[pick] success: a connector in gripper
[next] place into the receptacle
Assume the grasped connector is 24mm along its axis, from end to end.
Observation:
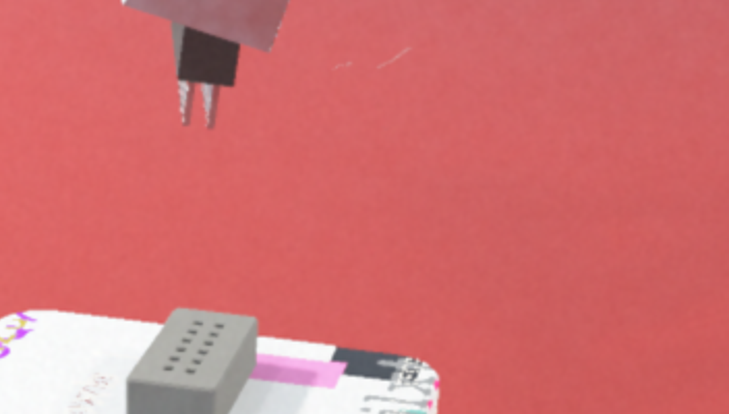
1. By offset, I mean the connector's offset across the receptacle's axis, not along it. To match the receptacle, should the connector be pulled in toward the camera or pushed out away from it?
Pushed out

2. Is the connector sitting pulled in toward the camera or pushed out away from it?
Pulled in toward the camera, 2.1 mm.

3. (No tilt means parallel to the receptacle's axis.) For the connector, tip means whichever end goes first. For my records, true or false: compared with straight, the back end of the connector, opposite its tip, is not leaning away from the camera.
True

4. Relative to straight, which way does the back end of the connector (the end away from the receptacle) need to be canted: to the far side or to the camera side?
Far side

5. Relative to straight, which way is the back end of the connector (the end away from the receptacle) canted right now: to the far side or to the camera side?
Camera side

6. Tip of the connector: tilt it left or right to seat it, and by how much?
Right by 6°

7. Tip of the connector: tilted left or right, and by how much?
Left by 6°

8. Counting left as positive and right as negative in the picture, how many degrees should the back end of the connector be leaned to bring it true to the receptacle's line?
6°

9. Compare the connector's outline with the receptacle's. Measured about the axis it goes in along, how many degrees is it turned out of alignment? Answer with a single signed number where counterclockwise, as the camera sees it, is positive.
+18 degrees

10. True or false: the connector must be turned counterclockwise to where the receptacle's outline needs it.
False

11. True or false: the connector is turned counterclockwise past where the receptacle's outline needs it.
True
